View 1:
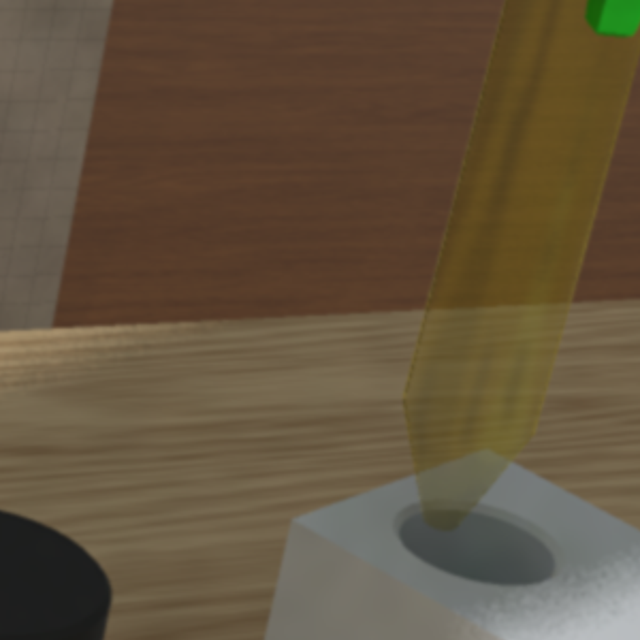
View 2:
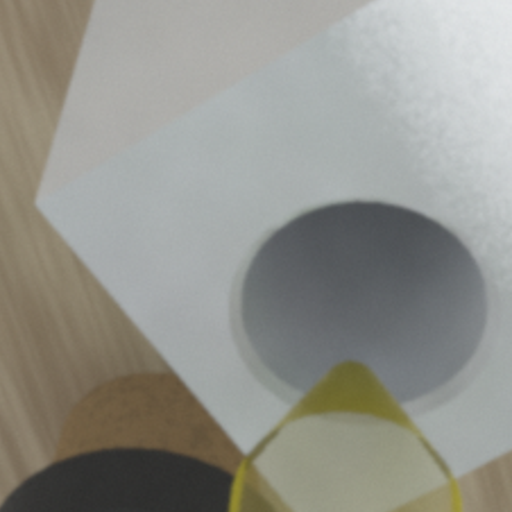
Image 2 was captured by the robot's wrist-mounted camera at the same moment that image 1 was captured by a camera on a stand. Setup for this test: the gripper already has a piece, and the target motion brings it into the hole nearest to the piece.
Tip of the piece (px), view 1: x=439, y=523
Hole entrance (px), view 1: x=478, y=541
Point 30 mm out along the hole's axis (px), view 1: x=530, y=339
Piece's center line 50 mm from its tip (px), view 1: x=533, y=172
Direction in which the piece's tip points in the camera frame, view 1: [-0.21, 0.89, 0.40]
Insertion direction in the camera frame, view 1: [-0.19, 0.87, 0.44]
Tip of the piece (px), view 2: x=351, y=382
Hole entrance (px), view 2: x=363, y=314
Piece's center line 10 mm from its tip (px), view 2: x=348, y=457
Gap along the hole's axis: 1.9 mm
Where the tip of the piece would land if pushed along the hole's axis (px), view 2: x=351, y=368
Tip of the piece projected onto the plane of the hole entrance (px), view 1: x=436, y=535
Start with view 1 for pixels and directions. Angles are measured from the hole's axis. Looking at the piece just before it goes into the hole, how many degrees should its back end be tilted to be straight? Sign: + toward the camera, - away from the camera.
+3°
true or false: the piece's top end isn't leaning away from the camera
false
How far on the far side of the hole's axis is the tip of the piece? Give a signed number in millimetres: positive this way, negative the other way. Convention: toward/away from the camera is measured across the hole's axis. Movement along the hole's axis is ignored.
-1.4
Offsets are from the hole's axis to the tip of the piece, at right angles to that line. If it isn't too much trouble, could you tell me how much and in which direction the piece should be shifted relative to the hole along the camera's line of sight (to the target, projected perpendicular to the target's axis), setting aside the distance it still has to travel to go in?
1.4 mm away from the camera
